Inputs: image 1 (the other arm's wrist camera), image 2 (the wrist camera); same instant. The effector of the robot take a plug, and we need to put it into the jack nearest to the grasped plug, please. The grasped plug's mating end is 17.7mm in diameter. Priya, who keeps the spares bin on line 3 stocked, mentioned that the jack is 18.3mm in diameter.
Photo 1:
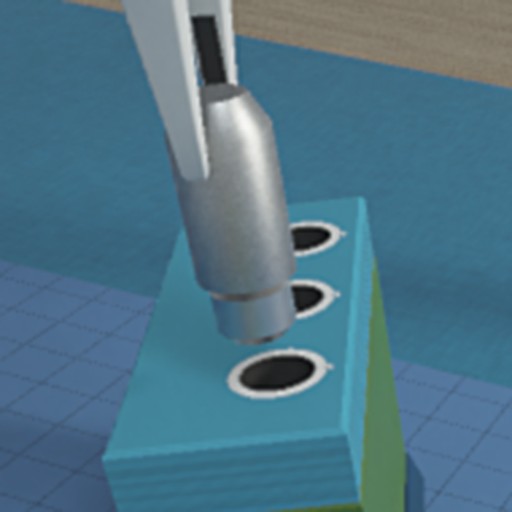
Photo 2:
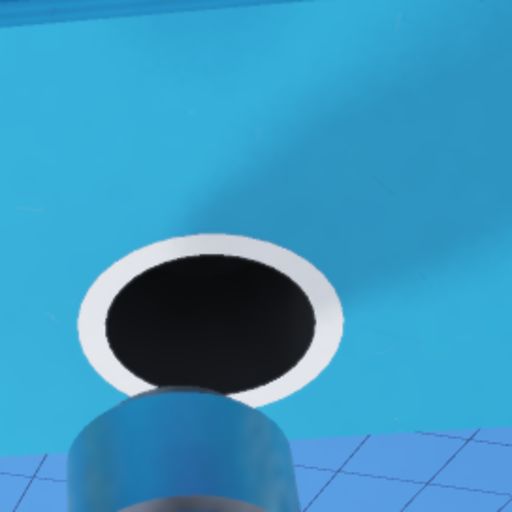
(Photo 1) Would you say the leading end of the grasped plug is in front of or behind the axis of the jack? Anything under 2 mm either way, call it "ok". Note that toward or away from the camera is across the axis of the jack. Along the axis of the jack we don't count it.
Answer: in front
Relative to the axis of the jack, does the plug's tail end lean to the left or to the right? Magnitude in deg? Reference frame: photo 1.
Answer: right, 1°
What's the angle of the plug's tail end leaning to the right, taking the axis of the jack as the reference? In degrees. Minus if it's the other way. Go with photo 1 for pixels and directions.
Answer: 1
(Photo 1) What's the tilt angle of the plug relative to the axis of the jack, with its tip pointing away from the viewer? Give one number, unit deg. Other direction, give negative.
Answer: -2
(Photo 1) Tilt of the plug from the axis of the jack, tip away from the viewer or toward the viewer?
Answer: toward
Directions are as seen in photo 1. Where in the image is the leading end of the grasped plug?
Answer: [258, 333]
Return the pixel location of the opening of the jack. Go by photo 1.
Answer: [277, 373]
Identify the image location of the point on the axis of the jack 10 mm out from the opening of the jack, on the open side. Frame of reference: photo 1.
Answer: [269, 333]
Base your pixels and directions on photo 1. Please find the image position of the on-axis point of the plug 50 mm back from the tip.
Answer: [212, 103]
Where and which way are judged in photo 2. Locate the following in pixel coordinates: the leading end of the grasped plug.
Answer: [176, 436]
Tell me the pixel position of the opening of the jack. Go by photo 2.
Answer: [209, 327]
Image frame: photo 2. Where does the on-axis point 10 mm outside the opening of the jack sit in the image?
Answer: [217, 425]
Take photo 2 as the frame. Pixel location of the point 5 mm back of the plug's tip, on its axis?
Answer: [181, 492]
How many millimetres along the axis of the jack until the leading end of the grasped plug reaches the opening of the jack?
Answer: 12 mm
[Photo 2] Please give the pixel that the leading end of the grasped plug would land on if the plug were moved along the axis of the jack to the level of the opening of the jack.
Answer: [170, 317]
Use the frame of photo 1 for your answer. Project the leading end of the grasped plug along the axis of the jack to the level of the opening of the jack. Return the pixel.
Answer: [269, 380]
